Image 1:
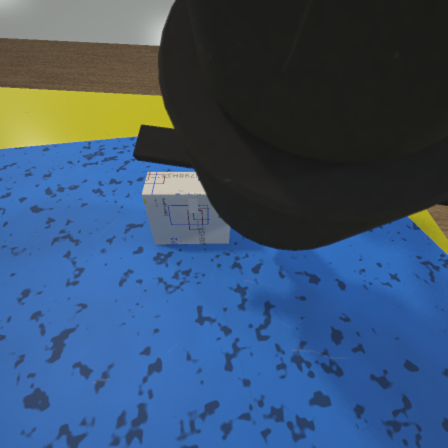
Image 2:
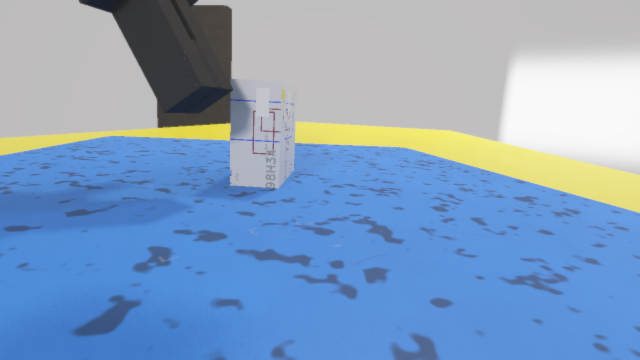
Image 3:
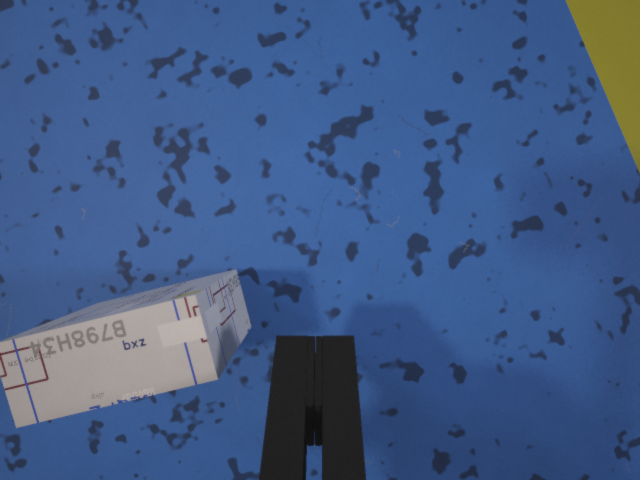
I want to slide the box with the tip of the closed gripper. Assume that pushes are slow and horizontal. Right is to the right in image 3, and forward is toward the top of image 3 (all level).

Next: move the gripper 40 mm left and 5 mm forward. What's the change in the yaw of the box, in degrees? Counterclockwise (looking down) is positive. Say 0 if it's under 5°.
0
